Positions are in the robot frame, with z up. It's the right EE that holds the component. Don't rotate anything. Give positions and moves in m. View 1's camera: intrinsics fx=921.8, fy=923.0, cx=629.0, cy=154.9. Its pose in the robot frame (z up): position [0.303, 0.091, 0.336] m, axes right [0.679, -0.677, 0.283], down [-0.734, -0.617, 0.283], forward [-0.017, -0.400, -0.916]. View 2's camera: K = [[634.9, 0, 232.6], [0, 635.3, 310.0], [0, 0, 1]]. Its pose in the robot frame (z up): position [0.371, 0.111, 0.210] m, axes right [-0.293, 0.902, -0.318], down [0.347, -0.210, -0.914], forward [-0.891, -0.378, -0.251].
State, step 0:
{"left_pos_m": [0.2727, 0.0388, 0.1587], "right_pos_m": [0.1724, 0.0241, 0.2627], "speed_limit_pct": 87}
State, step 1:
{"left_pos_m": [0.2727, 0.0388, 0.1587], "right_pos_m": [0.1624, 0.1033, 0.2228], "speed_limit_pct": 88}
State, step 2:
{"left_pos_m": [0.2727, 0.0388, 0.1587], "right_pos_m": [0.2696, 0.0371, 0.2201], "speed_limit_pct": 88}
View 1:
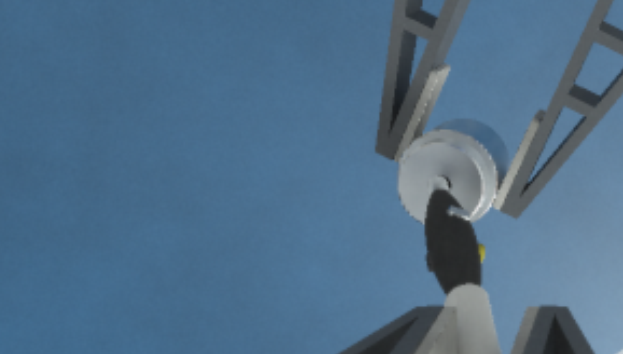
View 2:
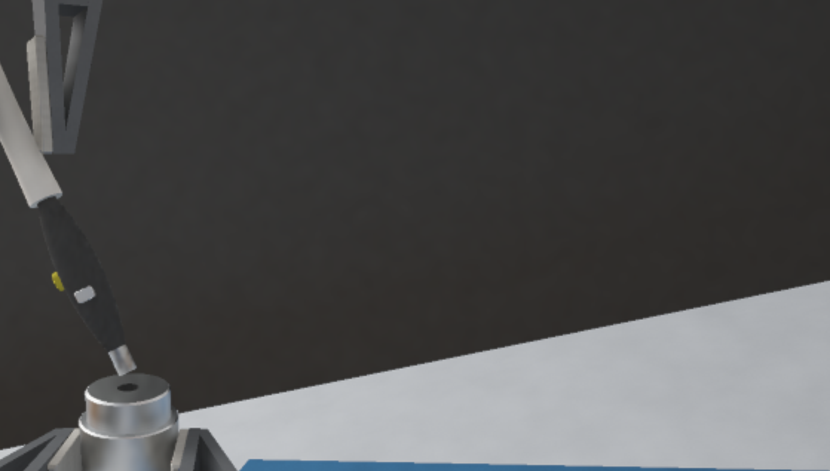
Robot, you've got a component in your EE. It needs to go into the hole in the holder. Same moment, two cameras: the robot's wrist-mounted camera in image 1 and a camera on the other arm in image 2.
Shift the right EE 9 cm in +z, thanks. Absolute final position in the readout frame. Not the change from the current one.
[0.2696, 0.0371, 0.3101]

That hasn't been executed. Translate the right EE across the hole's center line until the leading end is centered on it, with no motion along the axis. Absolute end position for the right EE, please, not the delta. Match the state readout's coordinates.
[0.2686, 0.0365, 0.2202]
